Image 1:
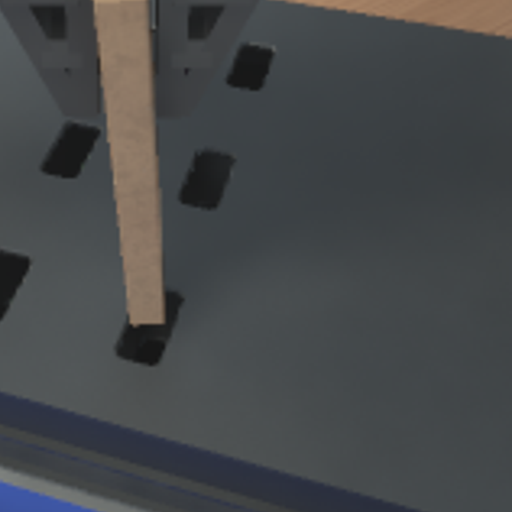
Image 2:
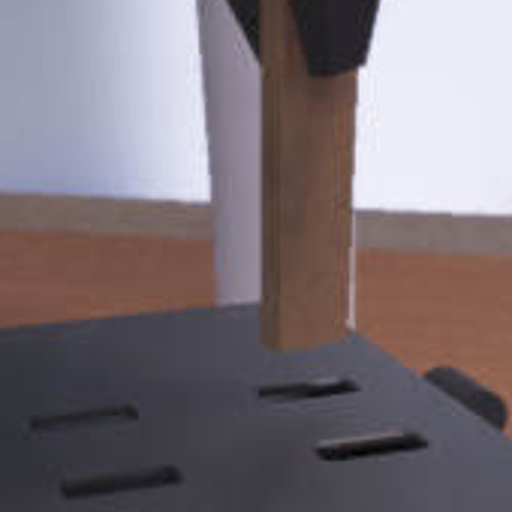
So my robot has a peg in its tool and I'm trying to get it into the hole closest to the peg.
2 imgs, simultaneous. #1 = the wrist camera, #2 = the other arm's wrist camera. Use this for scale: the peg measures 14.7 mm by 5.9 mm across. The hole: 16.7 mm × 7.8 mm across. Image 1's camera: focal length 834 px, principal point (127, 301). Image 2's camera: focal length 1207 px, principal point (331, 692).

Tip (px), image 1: (146, 288)
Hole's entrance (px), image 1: (150, 322)
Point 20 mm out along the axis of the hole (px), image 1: (150, 247)
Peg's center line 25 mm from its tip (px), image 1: (138, 185)
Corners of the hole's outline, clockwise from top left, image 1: (144, 282), (184, 292), (157, 365), (114, 354)
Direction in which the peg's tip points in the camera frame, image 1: [0.07, 0.59, 0.81]
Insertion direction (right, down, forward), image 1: [0.02, 0.61, 0.79]
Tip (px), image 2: (304, 341)
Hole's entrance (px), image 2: (307, 390)
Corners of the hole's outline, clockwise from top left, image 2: (254, 389), (345, 378), (360, 390), (267, 402)
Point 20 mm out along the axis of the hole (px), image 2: (304, 269)
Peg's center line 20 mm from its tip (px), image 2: (307, 215)
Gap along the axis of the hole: 9 mm
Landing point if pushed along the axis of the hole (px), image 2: (305, 391)
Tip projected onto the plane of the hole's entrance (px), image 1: (147, 318)

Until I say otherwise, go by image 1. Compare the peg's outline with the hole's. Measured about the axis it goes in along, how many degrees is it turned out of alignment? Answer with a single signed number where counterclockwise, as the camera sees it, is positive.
+18.5 degrees

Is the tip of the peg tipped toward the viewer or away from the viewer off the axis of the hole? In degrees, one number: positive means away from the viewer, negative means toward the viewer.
1.7

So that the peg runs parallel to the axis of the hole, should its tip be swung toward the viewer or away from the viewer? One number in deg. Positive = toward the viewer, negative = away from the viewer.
1.7

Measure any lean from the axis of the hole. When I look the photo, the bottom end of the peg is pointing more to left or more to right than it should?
right

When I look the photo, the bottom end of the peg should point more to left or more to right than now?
left
